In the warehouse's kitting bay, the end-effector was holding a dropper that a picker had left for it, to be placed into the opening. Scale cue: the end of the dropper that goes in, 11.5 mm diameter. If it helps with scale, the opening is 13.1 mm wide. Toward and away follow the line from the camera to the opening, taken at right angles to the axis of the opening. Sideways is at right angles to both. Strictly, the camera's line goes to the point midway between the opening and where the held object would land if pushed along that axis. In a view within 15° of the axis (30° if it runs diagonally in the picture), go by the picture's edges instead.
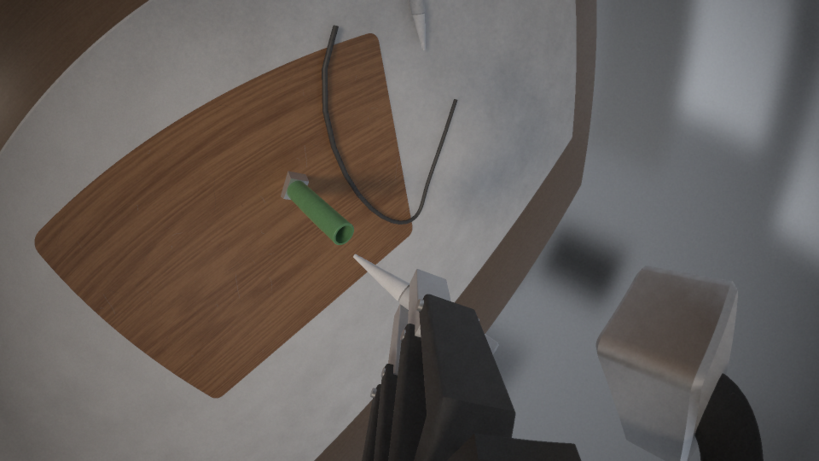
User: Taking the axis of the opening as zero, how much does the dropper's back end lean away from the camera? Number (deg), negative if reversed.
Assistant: 12.1
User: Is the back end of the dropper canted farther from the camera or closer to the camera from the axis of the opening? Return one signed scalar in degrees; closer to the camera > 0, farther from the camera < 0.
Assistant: -12.1
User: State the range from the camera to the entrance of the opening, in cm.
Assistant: 20.8 cm
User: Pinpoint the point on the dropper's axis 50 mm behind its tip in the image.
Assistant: [426, 308]
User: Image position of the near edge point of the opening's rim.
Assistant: [339, 229]
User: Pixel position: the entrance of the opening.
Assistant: [344, 234]
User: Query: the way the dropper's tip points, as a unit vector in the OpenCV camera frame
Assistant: [-0.79, -0.52, 0.33]
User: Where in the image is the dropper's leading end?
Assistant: [354, 255]
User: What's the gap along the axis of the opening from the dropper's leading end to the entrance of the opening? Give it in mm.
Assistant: 25.7 mm
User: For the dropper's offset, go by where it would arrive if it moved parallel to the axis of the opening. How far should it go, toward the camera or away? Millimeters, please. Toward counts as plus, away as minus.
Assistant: -10.9 mm
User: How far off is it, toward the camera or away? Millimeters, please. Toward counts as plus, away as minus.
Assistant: +10.9 mm
